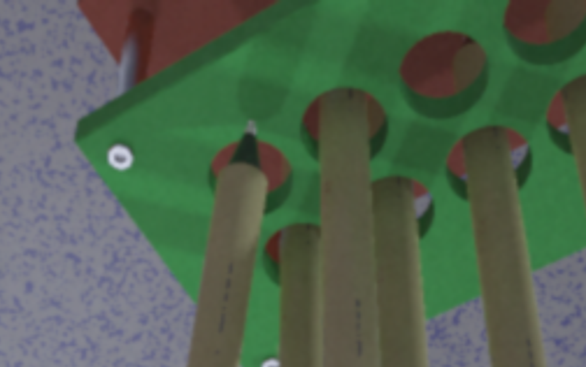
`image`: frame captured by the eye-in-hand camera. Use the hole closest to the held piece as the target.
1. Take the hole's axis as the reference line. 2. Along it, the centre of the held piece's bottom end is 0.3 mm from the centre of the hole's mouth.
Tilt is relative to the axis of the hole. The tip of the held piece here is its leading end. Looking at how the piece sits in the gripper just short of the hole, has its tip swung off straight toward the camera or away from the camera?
Its tip has swung 19° toward the camera.
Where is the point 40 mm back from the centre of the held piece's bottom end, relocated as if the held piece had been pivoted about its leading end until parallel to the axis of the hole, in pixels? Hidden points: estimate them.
(244, 273)
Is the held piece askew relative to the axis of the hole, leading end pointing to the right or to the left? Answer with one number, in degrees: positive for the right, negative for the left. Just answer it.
+5
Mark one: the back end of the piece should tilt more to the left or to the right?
right
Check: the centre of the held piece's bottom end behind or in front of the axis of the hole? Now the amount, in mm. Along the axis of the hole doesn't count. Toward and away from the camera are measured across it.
in front, 9.9 mm
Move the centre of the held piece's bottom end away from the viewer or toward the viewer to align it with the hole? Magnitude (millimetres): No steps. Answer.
away, 9.9 mm
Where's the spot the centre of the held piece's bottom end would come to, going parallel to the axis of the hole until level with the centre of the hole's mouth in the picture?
(252, 121)
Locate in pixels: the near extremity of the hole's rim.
(252, 139)
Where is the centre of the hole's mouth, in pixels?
(250, 179)
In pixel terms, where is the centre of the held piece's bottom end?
(251, 122)
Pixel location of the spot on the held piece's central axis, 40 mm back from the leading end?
(217, 337)
